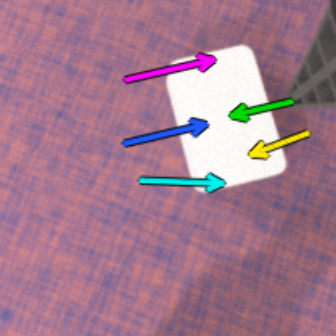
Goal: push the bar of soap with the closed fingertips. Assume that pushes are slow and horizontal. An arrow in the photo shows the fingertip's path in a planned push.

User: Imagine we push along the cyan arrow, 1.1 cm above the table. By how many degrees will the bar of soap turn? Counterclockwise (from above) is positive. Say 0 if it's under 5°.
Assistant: 19

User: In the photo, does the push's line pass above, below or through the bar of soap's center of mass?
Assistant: Below it

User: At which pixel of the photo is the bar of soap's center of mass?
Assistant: (222, 119)

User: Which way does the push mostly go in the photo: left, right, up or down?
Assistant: right

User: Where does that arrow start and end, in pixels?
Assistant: From (141, 180) to (221, 183)
